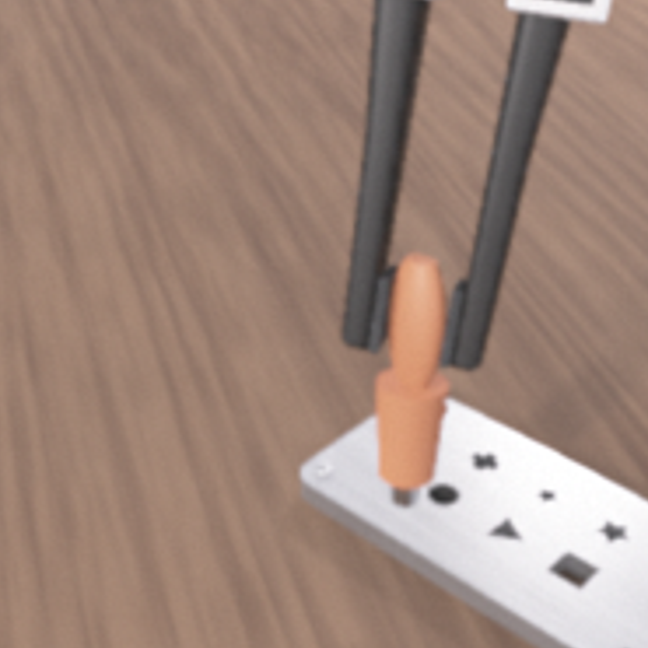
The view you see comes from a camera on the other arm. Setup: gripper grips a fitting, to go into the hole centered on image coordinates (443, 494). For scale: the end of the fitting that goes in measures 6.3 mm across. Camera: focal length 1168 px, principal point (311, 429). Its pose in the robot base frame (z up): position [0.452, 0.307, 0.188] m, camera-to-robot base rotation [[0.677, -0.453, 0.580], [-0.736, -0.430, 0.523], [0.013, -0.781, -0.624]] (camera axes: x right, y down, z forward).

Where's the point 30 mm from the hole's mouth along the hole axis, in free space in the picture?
(455, 391)
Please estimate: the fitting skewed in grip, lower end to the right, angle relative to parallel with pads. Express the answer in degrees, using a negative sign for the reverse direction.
5
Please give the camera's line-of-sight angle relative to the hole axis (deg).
49
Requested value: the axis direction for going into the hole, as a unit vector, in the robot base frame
[0.00, 0.00, -1.00]
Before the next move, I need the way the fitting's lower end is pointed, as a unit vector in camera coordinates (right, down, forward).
[-0.02, 0.87, 0.48]
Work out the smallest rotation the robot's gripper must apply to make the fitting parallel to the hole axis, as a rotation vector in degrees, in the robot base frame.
[6, -7, 0]
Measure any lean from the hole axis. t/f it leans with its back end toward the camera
false
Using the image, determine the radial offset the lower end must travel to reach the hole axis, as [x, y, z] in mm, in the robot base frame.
[17.7, 1.7, 0.0]
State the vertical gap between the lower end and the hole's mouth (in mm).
11
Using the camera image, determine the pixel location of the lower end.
(404, 499)
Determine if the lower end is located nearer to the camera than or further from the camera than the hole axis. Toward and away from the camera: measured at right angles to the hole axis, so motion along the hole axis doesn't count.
nearer
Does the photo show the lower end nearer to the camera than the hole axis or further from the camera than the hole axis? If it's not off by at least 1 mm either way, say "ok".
nearer
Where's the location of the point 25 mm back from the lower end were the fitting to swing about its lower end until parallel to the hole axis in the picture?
(412, 409)
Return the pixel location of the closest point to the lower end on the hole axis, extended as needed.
(447, 458)
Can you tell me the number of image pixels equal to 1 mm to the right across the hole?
4.3
